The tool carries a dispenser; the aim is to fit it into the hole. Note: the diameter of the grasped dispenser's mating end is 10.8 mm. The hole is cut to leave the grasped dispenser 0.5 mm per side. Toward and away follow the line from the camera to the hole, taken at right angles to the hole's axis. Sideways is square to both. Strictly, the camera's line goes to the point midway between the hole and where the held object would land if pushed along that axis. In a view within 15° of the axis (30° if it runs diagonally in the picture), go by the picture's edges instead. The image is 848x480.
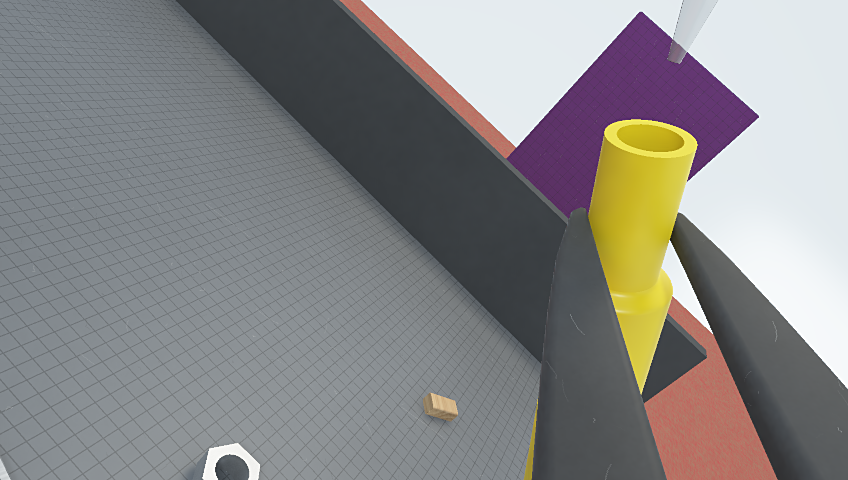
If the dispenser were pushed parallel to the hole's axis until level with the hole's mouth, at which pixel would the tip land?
[656, 132]

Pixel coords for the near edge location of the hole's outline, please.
[646, 150]

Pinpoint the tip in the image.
[673, 61]

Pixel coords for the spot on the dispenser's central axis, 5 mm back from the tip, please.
[686, 32]

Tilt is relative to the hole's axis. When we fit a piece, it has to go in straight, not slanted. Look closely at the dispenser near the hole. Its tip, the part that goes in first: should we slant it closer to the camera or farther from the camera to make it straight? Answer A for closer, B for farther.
B

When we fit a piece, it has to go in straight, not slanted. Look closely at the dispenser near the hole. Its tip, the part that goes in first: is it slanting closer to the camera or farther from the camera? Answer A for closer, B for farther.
A

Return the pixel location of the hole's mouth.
[650, 137]

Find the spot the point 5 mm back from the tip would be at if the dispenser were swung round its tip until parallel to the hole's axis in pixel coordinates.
[680, 32]

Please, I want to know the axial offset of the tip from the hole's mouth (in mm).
13.2

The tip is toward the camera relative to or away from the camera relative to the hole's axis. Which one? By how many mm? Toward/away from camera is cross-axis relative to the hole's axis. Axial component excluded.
2.8 mm away

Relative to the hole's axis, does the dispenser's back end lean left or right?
right

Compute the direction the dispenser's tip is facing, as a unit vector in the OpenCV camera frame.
[-0.25, 0.87, 0.43]

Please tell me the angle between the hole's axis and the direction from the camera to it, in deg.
67
